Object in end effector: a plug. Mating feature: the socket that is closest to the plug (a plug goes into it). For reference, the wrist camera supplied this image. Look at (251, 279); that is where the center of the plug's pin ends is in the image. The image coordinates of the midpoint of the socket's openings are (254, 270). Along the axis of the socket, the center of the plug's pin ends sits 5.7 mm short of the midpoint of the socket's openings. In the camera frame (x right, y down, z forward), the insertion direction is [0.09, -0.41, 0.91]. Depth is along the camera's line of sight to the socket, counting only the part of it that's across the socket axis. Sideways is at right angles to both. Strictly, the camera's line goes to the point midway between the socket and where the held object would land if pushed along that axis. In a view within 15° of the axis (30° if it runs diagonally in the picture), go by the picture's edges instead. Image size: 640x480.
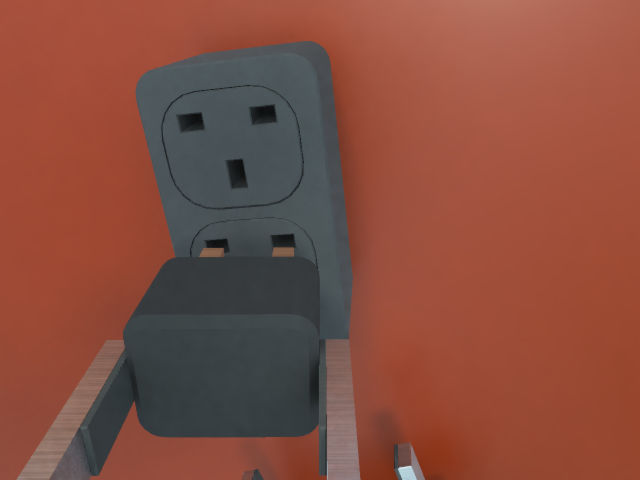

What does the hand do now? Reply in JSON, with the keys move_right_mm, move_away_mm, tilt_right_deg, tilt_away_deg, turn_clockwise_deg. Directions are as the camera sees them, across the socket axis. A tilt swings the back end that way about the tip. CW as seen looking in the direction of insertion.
{"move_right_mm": 0.0, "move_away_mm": -0.3, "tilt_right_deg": -4, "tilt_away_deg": 2, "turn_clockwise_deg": -6}
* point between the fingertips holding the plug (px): (229, 360)
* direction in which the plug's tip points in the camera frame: [0.01, -0.40, 0.92]
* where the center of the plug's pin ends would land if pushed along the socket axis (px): (254, 271)
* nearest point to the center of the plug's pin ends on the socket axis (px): (251, 278)
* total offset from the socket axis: 0.3 mm
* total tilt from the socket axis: 5°
